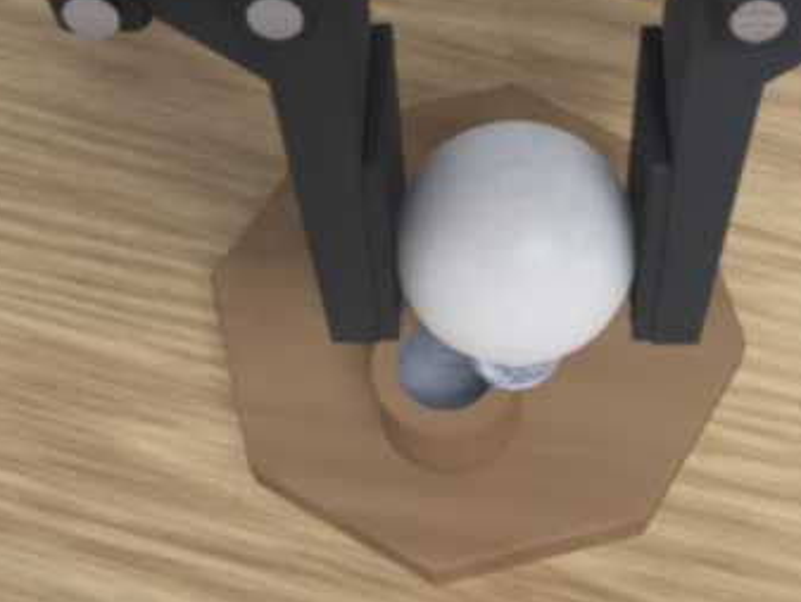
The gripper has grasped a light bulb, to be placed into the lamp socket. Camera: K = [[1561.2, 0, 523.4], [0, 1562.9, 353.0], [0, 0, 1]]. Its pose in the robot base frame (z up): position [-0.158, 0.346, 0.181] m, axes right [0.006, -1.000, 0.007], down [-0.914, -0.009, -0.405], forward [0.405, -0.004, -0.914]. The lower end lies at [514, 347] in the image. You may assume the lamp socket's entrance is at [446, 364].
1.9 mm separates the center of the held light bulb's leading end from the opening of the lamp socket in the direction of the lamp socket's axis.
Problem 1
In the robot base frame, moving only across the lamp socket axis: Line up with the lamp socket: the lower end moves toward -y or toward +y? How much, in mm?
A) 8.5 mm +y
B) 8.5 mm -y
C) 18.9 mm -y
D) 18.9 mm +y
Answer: A

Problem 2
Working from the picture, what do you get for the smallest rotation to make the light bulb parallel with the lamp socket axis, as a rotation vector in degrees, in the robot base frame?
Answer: [0, 0, 0]
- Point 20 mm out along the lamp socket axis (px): [439, 293]
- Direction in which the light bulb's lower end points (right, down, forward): [-0.01, 0.40, 0.91]

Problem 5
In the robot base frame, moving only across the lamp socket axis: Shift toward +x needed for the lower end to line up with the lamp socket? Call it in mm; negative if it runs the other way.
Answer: -1.6

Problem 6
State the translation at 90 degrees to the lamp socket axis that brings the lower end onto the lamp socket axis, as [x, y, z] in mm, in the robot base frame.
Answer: [-1.6, 8.5, 0.0]

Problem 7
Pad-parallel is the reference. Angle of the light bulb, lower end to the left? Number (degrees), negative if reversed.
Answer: 0
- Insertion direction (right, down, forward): [-0.01, 0.40, 0.91]

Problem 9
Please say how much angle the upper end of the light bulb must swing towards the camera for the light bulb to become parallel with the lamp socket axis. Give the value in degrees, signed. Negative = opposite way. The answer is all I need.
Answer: 0

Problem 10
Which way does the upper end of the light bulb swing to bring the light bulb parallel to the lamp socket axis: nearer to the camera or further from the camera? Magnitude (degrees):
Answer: 0 degrees
